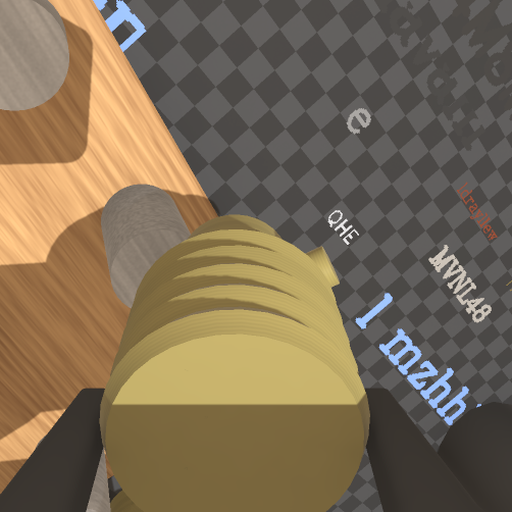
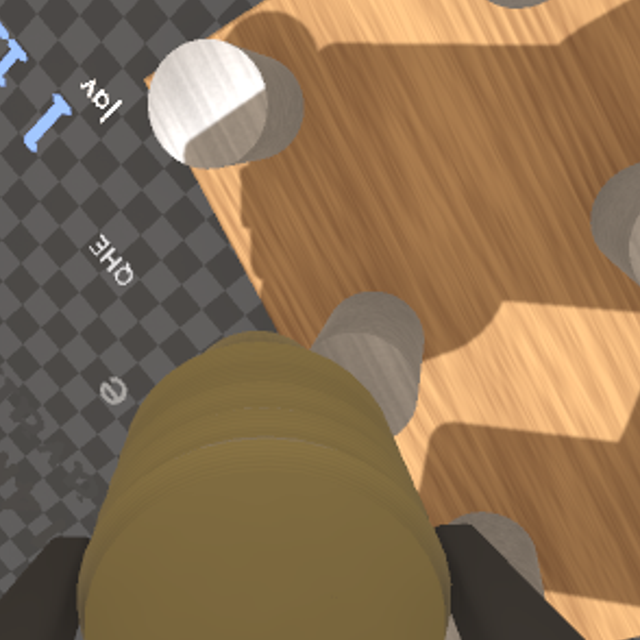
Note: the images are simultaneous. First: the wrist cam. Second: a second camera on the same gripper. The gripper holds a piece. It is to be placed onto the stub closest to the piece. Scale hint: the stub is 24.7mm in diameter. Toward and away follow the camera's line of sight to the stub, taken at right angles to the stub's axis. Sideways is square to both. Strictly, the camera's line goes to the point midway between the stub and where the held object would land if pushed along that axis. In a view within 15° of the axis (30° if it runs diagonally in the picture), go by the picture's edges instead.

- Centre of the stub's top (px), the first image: (158, 273)
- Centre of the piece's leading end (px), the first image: (234, 265)
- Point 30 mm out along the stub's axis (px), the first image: (178, 334)
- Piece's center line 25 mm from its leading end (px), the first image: (234, 313)
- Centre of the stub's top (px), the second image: (355, 390)
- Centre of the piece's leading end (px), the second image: (256, 397)
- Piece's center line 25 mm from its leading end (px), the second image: (258, 455)
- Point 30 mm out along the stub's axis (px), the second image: (333, 455)
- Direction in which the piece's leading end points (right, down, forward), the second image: [0.00, -0.27, 0.96]
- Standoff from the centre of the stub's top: 4.0 mm
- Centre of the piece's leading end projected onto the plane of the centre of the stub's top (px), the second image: (261, 390)
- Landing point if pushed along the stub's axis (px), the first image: (230, 259)
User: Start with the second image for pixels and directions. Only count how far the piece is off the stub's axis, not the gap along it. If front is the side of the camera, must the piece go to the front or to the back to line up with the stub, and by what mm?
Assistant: To the front, 10.1 mm.
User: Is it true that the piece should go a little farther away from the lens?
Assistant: No
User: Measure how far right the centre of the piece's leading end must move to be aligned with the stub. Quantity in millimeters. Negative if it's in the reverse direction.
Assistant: 17.2
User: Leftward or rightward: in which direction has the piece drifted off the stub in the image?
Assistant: Leftward
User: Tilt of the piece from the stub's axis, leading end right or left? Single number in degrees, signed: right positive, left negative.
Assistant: -15
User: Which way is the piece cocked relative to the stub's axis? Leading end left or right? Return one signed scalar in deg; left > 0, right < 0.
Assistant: 15
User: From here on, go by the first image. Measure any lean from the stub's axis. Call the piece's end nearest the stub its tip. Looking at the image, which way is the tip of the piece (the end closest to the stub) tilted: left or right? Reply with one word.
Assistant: right
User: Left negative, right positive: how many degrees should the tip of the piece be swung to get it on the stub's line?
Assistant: -14°
